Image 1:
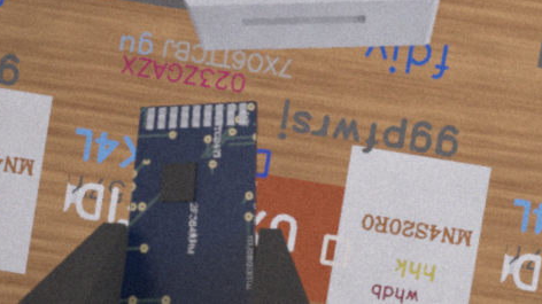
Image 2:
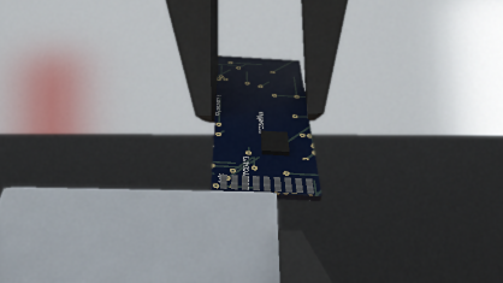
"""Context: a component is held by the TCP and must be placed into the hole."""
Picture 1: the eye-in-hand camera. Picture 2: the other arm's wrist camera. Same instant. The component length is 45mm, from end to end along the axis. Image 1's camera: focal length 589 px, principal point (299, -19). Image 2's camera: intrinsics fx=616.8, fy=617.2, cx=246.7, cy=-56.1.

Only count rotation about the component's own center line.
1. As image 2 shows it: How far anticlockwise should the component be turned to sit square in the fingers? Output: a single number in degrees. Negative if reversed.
+7.5
